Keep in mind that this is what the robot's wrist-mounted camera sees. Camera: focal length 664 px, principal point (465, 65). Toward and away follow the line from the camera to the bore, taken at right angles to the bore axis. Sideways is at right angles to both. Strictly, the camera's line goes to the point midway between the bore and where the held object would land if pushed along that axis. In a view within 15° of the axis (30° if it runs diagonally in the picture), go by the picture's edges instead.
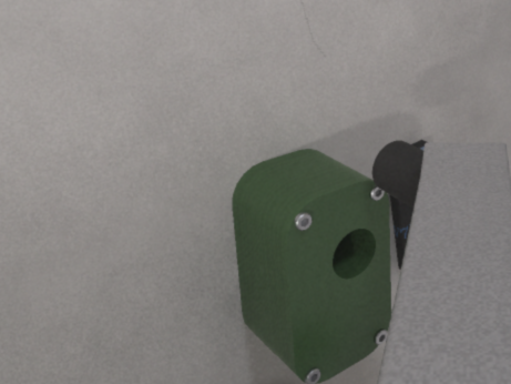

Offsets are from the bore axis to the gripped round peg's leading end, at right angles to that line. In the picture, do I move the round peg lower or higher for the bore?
Move it lower in the picture.
